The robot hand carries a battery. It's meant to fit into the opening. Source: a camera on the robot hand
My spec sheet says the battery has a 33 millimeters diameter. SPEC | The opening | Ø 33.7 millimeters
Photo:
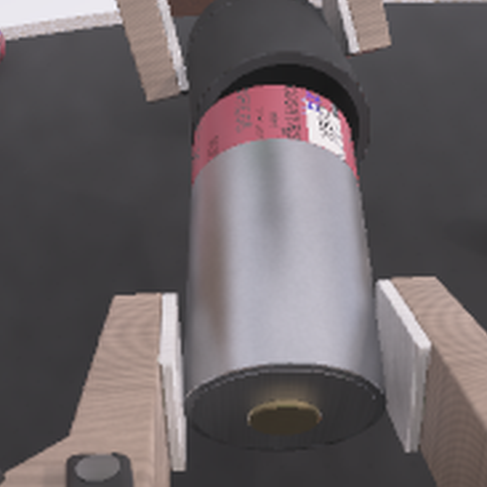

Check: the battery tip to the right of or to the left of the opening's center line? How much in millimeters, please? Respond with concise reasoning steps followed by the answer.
Tip at (272, 144), opening at (282, 135)
Gap along the axis ≈ 4.0 mm
Pushed straight in, it lands at (270, 135)
Its miss has a component of 12.2 px to the left
Scale that way ≈ 4.67 px/mm
Offset = 12.2 / 4.67 = 2.6 mm
=> Left, 2.6 mm
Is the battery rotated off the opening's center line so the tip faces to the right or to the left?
Right
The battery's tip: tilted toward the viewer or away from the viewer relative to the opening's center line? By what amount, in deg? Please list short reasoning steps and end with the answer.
If it were straight, the battery would be seen about 31° from end-on
It's seen about 44° from end-on
Its tail end leans 44 - 31 = 13° away from the viewer, so its tip points toward the viewer
=> Toward, 13°
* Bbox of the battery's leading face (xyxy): [193, 84, 350, 196]
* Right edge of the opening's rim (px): (358, 117)
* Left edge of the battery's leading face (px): (196, 157)
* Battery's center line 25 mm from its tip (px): (277, 237)
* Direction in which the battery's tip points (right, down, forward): [0.02, -0.82, 0.57]
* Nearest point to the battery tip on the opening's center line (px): (285, 144)
